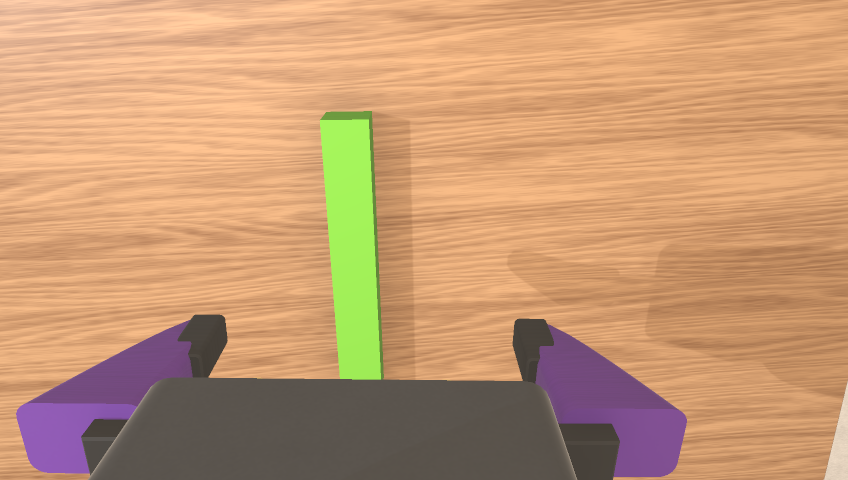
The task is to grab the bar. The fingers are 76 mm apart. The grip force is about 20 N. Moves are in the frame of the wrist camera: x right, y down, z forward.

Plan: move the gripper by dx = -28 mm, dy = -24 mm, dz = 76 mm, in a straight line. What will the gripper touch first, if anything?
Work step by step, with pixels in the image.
Path of the gripper's tip: (370, 330) to (317, 240)
Height above the table: 115 mm to 35 mm
Nothing is in the way.
Answer: Nothing
